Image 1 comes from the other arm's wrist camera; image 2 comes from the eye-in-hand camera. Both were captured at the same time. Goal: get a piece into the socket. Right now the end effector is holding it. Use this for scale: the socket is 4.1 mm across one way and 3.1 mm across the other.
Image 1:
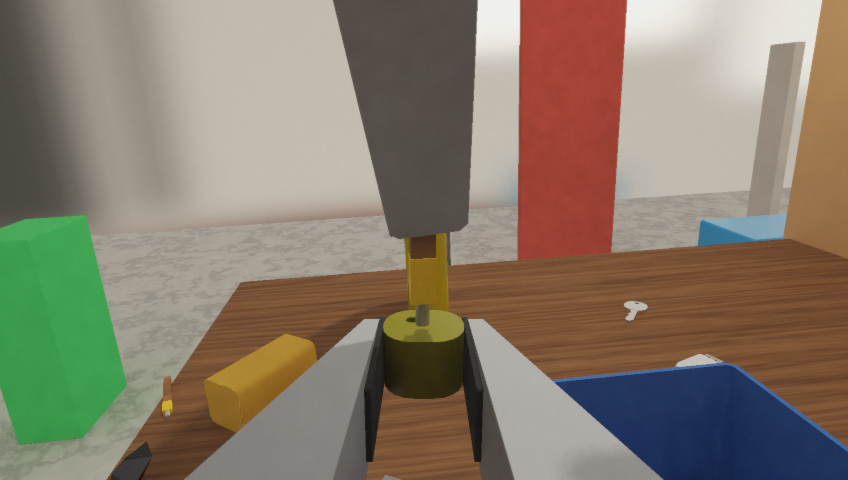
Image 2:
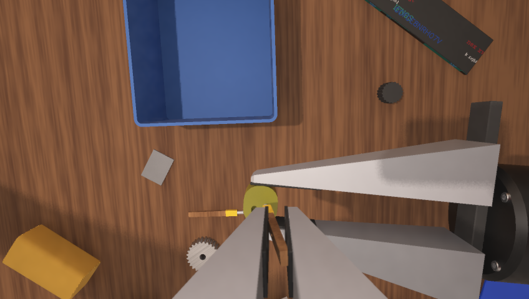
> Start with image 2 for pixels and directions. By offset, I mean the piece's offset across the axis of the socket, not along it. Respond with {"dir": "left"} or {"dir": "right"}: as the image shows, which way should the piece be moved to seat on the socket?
{"dir": "left"}
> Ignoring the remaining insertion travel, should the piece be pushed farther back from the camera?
Yes.
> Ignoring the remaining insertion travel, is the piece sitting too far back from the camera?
No.
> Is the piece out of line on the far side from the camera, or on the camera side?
On the camera side, 2.2 mm.
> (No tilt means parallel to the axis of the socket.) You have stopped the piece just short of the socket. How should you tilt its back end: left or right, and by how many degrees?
Left, 6°
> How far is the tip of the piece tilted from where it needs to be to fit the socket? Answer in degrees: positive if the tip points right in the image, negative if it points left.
-6°
